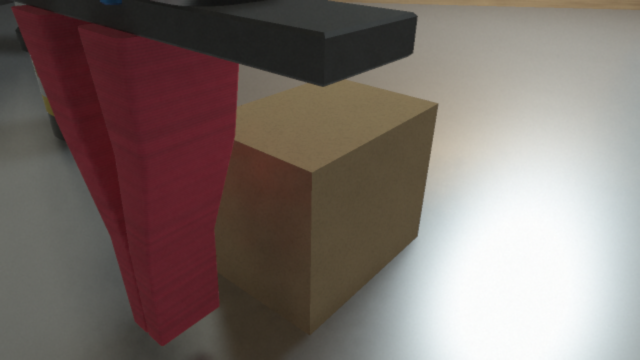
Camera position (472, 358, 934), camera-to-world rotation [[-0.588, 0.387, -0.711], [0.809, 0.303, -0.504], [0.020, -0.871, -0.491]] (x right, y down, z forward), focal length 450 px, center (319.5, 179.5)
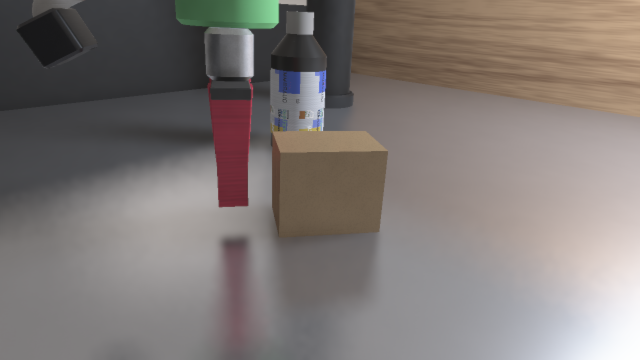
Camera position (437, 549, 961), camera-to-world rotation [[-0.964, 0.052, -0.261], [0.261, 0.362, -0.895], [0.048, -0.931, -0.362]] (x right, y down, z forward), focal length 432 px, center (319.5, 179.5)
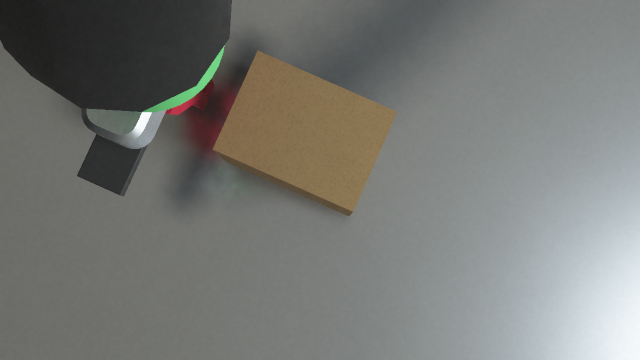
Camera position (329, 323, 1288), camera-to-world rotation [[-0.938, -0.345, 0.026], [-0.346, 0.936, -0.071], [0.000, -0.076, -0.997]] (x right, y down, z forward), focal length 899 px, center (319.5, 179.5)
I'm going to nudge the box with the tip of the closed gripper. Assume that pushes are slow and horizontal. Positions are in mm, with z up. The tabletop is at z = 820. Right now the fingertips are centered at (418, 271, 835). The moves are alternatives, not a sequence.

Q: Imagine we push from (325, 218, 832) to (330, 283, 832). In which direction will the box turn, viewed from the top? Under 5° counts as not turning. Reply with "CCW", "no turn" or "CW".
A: CW

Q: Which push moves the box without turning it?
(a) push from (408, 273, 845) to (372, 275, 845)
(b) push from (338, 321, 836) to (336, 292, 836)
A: (a)

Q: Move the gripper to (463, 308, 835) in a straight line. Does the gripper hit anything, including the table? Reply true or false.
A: false
